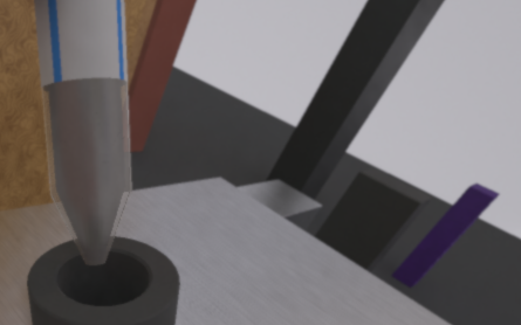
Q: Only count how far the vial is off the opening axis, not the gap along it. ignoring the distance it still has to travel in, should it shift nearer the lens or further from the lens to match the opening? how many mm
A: nearer the lens, 0.9 mm

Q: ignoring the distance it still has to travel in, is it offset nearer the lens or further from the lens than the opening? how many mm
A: further from the lens, 0.9 mm

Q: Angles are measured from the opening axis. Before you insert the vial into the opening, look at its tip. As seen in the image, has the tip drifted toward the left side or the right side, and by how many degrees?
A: The right side, 3 degrees

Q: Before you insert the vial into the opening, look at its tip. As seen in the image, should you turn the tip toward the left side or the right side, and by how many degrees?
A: The left side, 3 degrees

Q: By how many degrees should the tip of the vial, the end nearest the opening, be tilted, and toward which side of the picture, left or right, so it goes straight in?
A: 3° to the left

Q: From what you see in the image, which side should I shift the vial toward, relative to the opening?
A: The right

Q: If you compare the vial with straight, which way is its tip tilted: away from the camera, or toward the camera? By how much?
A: Toward the camera, 21 degrees

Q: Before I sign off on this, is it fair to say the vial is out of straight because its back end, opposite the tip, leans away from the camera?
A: Yes
